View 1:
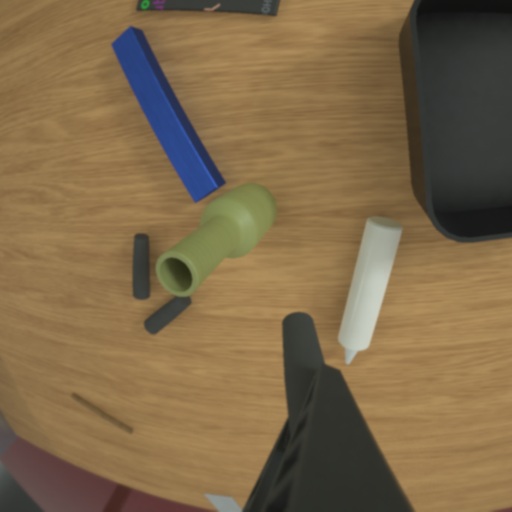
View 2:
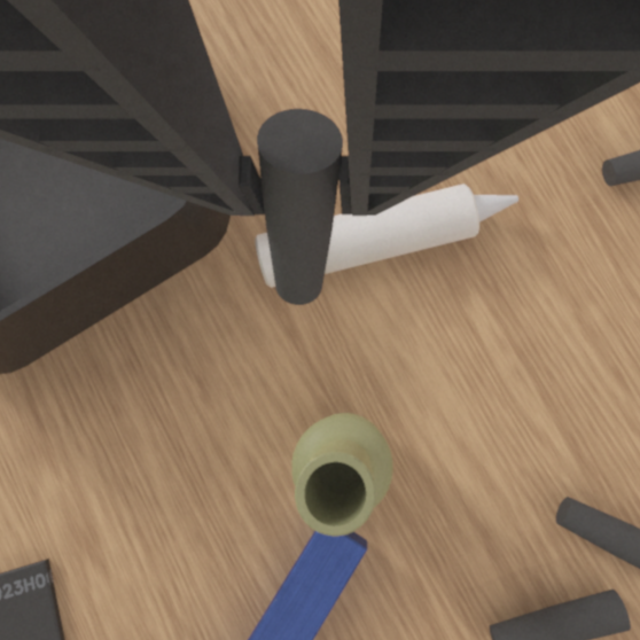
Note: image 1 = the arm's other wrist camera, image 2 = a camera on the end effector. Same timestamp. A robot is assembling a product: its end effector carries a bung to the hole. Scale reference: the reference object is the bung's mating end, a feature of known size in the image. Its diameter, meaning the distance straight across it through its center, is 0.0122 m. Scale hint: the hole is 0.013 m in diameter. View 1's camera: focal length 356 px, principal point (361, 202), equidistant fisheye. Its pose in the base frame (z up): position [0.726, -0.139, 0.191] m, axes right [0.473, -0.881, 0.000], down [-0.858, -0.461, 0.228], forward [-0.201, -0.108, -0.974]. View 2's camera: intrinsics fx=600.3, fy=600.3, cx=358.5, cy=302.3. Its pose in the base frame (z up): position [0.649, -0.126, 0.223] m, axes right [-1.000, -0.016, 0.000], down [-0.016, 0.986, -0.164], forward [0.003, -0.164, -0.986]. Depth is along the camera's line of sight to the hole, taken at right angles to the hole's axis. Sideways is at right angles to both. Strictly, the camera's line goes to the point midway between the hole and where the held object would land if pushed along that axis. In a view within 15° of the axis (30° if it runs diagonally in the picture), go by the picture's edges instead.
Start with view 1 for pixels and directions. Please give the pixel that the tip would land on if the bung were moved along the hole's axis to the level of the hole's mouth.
(299, 317)

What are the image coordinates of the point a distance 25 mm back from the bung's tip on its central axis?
(308, 387)

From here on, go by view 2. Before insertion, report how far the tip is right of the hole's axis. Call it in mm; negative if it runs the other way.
-7.9

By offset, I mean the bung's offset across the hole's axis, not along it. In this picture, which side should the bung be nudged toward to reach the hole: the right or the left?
It should be nudged toward the right.

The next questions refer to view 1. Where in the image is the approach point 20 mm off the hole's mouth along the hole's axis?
(146, 302)

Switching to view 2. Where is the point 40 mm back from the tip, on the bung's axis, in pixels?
(300, 158)

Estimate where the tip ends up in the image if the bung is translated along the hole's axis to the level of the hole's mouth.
(300, 287)

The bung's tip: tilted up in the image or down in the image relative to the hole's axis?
down

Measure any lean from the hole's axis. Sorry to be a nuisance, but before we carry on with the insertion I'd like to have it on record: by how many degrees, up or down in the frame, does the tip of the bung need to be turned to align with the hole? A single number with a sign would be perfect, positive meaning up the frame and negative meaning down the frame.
+18°

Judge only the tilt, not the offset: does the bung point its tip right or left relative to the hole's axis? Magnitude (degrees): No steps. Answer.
left, 5 degrees

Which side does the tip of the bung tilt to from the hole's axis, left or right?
left

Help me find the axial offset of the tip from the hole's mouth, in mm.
3.7 mm

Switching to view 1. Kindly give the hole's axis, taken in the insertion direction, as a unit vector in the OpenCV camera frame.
[0.00, -0.23, 0.97]

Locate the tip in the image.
(297, 323)

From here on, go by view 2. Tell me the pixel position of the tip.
(299, 284)

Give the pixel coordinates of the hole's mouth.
(335, 493)

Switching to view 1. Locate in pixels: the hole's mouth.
(175, 275)

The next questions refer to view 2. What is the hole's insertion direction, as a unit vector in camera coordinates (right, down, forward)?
[0.00, 0.16, 0.99]

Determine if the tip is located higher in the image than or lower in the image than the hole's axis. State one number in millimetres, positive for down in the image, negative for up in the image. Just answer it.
-43.8

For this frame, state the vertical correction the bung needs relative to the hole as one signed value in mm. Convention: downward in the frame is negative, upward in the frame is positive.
-43.8 mm

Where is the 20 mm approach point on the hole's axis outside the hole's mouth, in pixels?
(330, 510)

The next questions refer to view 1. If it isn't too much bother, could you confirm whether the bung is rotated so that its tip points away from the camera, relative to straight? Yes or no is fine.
No

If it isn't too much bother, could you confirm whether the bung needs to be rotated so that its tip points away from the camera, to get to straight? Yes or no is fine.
Yes
